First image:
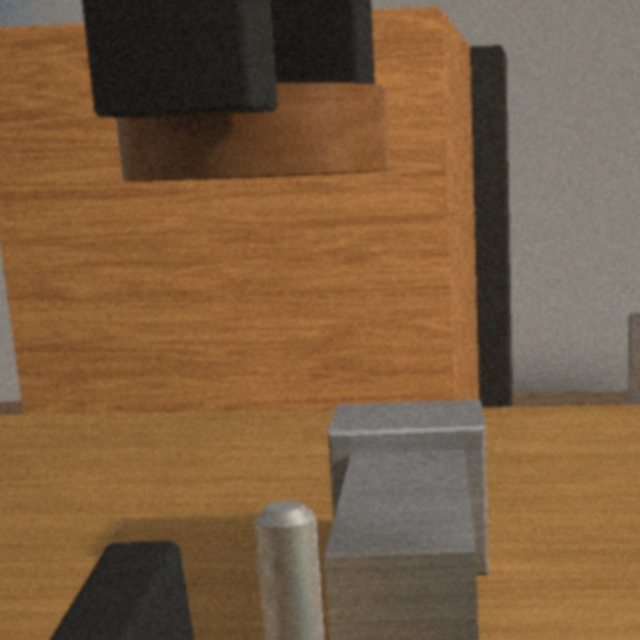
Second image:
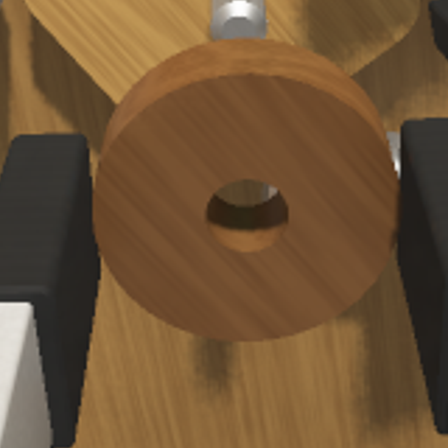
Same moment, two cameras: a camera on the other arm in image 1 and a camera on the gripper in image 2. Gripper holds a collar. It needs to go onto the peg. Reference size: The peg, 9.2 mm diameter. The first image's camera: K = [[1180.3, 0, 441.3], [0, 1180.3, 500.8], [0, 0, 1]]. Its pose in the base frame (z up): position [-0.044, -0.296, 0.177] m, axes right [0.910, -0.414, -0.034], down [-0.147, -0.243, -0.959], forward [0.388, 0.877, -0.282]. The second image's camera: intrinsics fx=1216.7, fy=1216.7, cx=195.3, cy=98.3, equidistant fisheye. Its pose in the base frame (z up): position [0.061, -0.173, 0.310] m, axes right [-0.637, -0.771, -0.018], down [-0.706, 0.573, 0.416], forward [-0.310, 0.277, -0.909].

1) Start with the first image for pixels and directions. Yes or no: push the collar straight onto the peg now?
Yes. It's lined up and straight, so guide it straight on.
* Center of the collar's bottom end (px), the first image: (258, 176)
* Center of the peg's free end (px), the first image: (284, 506)
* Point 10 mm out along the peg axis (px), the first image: (279, 441)
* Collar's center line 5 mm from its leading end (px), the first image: (255, 138)
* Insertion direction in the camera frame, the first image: [0.03, 0.96, 0.28]
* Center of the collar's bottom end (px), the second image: (245, 172)
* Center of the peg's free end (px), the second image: (239, 31)
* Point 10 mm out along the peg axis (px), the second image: (240, 55)
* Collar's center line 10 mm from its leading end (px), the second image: (247, 212)
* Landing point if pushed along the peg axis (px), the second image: (239, 32)
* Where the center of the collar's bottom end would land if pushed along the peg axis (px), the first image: (283, 506)
